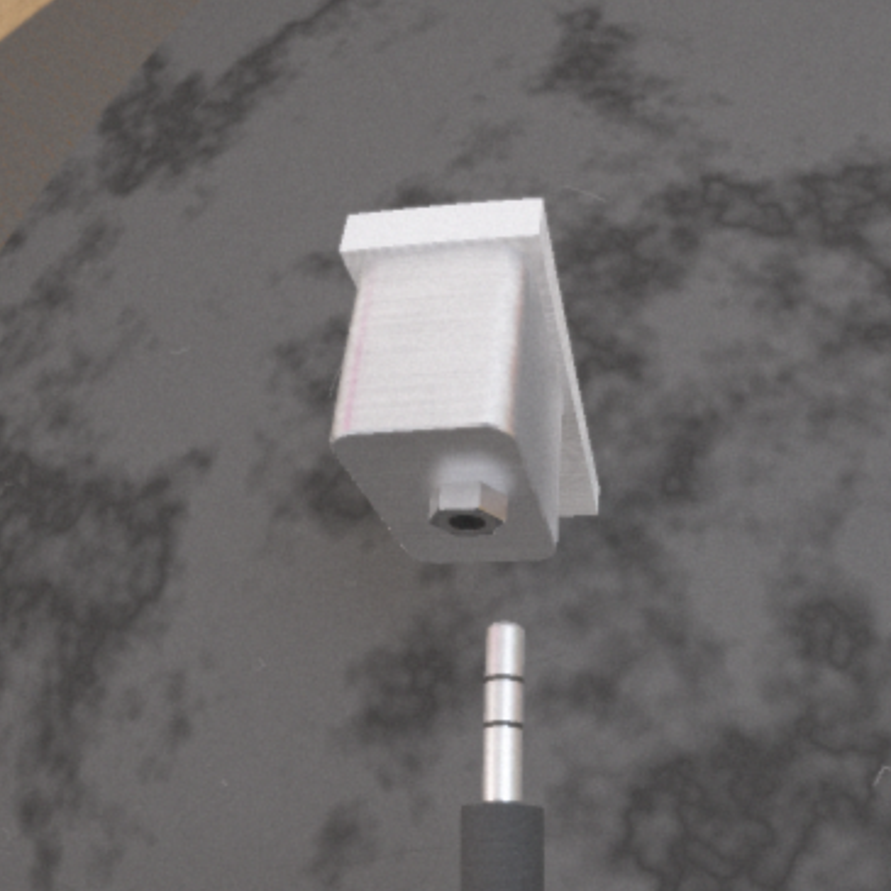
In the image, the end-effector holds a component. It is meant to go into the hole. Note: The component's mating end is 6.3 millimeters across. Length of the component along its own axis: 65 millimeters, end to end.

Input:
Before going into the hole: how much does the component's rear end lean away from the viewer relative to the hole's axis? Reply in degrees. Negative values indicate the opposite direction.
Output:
0

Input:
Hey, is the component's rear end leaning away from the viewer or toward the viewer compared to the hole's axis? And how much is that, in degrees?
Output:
0 degrees

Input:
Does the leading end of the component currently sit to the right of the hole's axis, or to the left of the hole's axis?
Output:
right

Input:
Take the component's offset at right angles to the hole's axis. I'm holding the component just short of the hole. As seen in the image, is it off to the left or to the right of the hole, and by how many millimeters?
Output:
To the right, 8 mm
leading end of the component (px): (506, 625)
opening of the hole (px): (466, 522)
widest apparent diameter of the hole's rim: 38 px
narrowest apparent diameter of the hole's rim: 15 px
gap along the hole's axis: 20 mm
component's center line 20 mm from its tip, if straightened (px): (503, 745)
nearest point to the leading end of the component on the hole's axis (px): (460, 630)
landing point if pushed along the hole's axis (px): (510, 516)
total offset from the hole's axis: 9 mm
